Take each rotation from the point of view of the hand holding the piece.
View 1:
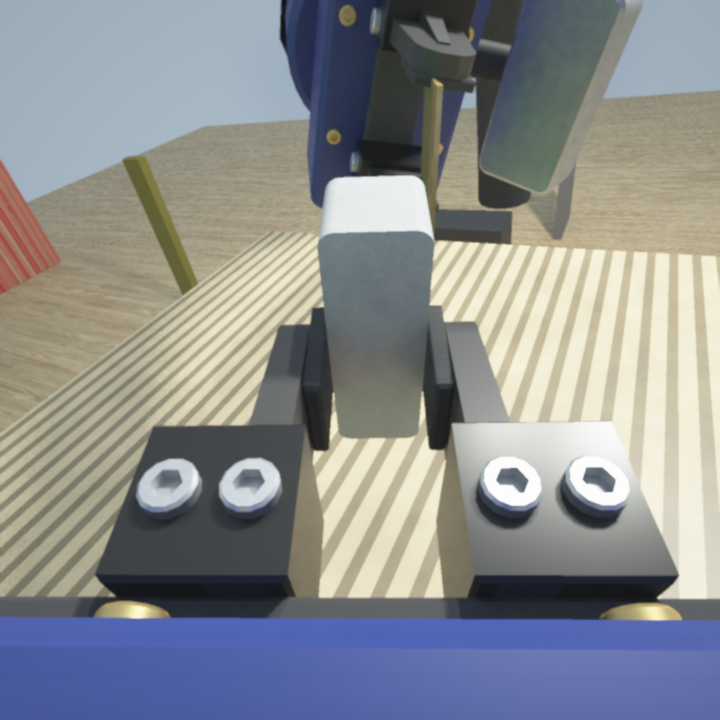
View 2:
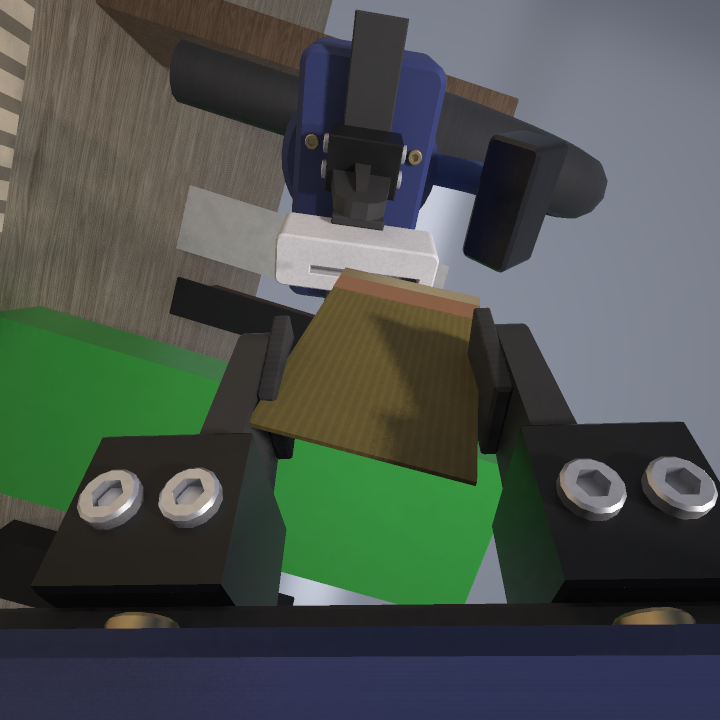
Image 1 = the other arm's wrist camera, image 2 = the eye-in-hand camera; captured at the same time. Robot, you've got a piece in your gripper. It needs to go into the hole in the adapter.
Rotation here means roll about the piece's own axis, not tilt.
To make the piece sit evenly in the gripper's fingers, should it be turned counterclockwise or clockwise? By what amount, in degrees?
11 degrees counterclockwise
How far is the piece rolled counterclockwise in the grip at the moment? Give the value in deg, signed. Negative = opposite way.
-11
